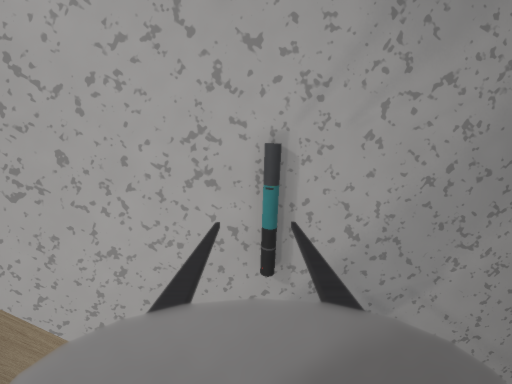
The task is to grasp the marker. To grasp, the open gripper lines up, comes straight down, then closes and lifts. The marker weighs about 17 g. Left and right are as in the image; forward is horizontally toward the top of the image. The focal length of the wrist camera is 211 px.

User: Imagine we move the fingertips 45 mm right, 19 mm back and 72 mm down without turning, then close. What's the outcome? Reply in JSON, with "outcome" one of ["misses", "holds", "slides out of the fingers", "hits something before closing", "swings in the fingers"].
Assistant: {"outcome": "hits something before closing"}

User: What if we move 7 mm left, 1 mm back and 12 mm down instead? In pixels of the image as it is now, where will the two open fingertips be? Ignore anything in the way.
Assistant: (212, 219) and (278, 218)

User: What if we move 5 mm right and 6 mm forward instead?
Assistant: (226, 215) and (298, 215)

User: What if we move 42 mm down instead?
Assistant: (227, 205) and (282, 204)

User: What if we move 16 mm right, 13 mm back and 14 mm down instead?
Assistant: (245, 232) and (308, 232)
